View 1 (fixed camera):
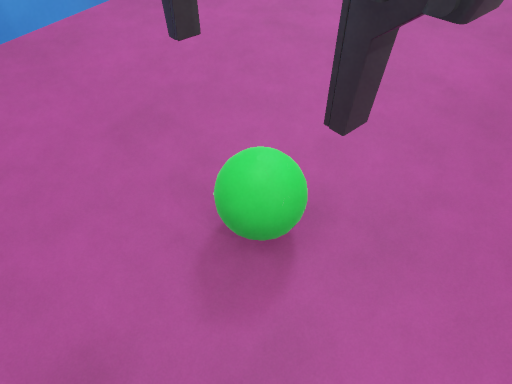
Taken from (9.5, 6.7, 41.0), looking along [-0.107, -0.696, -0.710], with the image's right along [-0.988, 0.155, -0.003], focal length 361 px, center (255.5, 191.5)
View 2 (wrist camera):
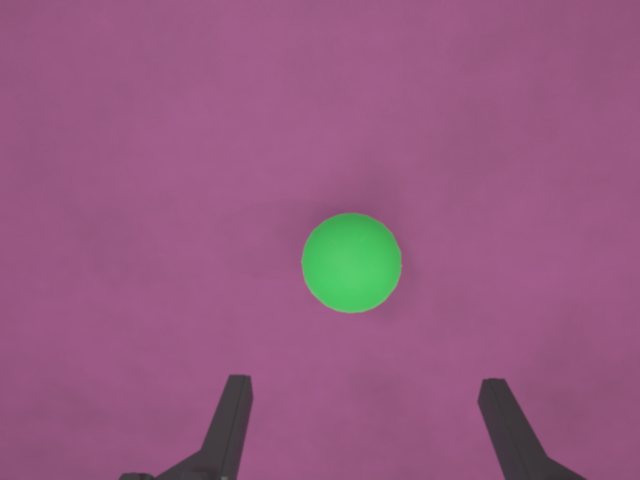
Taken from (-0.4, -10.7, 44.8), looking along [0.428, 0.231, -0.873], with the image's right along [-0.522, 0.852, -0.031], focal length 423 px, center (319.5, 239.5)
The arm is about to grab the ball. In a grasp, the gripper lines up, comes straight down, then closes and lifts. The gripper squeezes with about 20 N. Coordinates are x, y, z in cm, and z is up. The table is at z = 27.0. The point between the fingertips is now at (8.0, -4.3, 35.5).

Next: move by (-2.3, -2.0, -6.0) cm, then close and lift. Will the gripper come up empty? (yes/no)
yes

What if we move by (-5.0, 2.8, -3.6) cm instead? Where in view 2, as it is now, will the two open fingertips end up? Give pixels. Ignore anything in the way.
(403, 254) and (607, 255)

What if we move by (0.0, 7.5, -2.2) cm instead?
(427, 415) and (607, 418)

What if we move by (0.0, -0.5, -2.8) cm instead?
(252, 321) and (445, 323)
